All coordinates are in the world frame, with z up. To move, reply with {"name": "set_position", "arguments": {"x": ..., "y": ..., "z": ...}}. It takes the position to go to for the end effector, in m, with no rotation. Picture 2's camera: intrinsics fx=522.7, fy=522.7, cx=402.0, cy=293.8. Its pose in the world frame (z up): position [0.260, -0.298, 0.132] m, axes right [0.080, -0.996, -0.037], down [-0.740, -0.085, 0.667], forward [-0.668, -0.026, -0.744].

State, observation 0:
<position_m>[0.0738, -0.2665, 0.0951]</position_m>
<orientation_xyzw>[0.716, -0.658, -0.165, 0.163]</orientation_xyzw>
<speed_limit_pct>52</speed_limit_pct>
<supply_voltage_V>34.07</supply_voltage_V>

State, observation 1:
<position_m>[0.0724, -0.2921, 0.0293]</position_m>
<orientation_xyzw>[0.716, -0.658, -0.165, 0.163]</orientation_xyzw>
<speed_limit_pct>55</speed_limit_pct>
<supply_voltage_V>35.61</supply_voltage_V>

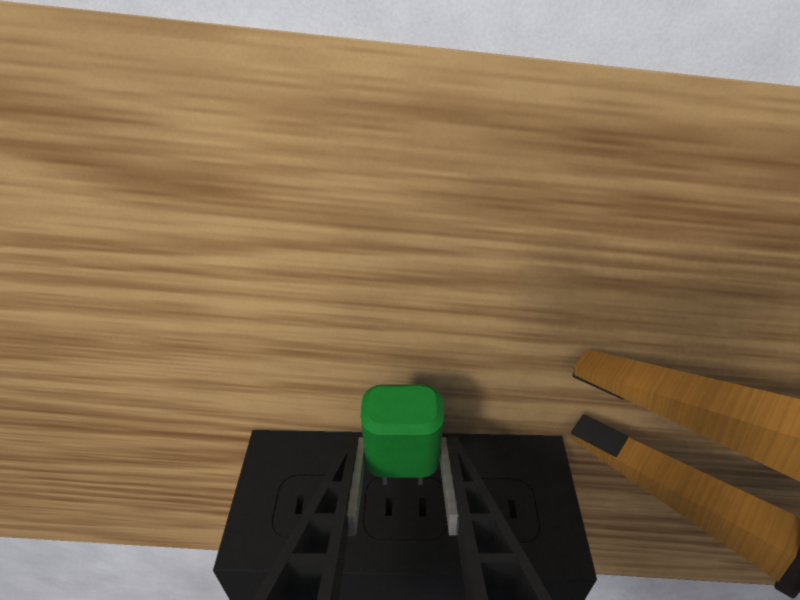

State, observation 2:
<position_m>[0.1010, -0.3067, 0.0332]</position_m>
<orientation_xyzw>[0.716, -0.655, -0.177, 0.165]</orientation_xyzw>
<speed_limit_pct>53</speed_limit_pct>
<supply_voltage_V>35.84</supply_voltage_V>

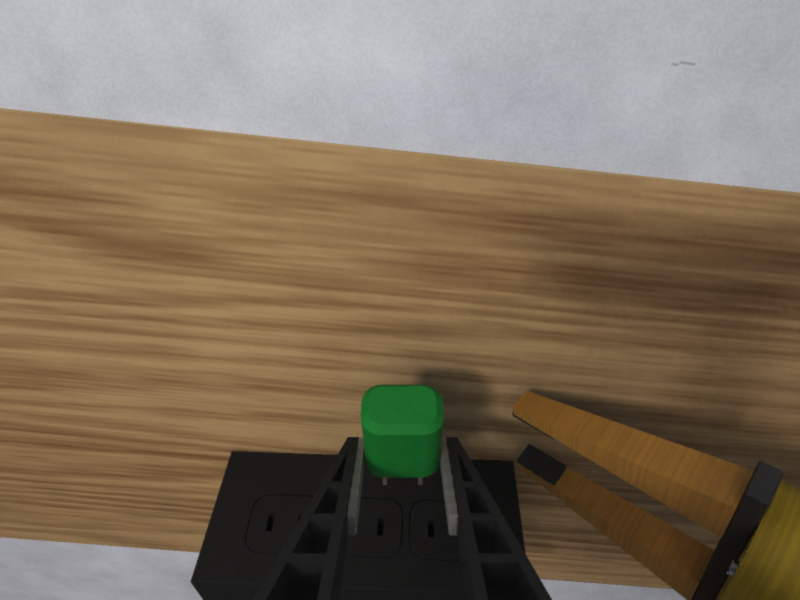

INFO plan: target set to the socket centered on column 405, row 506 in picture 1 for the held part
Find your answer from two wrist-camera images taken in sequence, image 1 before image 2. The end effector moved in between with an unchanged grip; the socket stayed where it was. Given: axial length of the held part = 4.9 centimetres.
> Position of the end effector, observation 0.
[0.0738, -0.2665, 0.0951]
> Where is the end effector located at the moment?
[0.1010, -0.3067, 0.0332]
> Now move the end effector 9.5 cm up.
{"name": "set_position", "arguments": {"x": 0.1010, "y": -0.3067, "z": 0.1282}}
